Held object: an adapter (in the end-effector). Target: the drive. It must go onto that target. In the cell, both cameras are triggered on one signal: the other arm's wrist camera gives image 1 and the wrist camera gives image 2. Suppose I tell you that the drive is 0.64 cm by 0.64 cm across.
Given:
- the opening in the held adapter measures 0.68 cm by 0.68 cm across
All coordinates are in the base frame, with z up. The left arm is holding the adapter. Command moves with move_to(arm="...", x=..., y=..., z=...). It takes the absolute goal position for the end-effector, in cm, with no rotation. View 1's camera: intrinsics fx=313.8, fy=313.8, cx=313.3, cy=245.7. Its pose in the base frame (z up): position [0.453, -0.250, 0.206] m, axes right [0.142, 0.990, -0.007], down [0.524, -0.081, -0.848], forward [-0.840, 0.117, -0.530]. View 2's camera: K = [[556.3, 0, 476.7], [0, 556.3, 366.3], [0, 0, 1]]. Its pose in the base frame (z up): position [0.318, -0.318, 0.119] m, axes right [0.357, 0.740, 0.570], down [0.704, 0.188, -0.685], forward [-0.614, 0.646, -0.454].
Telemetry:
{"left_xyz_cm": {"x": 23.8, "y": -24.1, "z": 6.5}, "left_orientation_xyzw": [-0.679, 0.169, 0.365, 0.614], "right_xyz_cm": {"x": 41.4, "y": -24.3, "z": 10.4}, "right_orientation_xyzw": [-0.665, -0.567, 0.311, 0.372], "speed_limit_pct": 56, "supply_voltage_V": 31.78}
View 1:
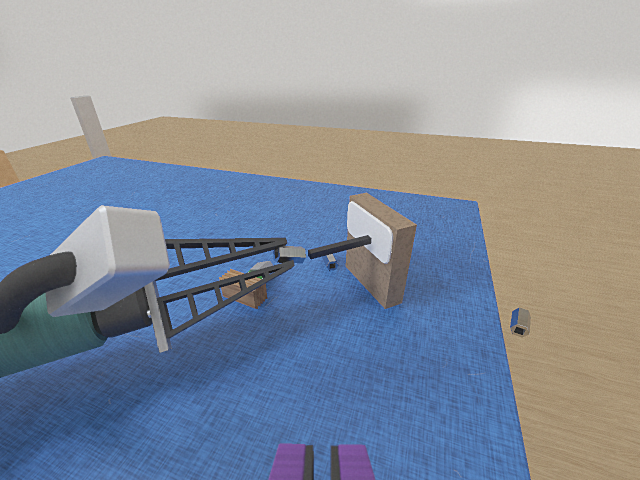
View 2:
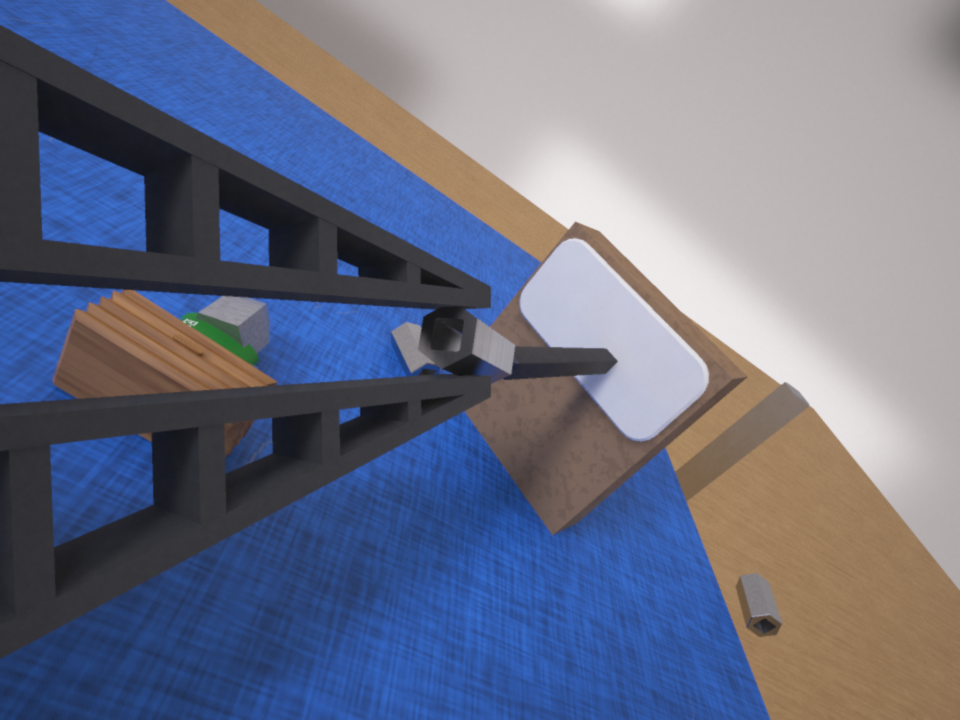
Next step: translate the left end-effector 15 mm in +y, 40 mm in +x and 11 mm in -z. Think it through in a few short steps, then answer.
Now at {"x": 23.8, "y": -24.1, "z": 6.5}
Move by {"x": 4.0, "y": 1.5, "z": -1.1}
x: 23.8 + 4.0 = 27.8
y: -24.1 + 1.5 = -22.6
z: 6.5 - 1.1 = 5.4
Answer: move_to(arm="left", x=27.8, y=-22.6, z=5.4)

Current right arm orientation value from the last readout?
[-0.665, -0.567, 0.311, 0.372]
